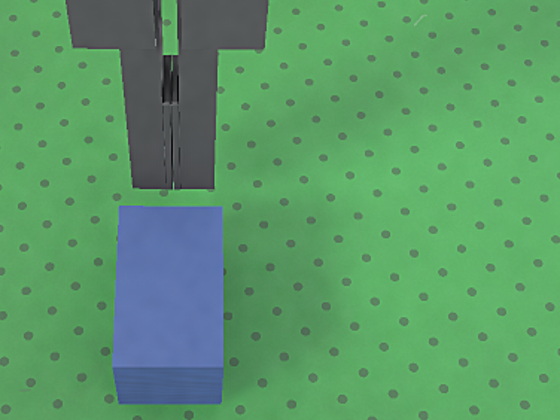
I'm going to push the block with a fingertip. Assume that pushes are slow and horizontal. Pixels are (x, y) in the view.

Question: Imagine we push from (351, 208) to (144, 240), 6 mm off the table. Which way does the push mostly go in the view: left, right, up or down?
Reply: left

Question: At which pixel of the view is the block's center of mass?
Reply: (170, 305)

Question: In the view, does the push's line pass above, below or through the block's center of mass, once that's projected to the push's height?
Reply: Above it

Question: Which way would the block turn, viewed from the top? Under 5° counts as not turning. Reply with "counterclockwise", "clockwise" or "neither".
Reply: counterclockwise
